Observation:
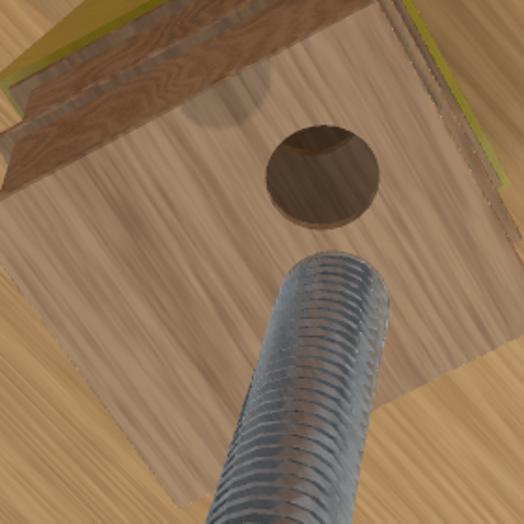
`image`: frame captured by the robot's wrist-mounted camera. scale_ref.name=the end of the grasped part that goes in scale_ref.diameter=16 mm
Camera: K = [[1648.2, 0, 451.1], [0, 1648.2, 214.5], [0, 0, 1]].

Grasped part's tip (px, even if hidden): (335, 298)
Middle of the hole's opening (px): (322, 178)
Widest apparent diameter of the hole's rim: 114 px
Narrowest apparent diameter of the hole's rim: 104 px
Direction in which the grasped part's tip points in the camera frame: [0.05, -0.40, 0.92]
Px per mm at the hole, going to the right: 6.6
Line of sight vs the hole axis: 23.5 degrees
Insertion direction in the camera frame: [-0.12, -0.41, 0.90]
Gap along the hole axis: 25.0 mm
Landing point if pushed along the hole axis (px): (325, 224)
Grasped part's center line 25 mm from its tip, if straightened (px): (347, 389)

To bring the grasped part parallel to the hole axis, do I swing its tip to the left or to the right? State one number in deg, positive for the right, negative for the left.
-9.7

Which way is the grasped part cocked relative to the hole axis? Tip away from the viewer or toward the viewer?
Away

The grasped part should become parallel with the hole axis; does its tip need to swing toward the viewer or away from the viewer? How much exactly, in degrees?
2.0 degrees toward

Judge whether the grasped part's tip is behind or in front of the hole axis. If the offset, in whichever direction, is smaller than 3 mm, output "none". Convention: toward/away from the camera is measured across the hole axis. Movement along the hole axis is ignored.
Behind

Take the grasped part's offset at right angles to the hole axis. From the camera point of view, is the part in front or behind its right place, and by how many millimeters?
Behind, 7.8 mm
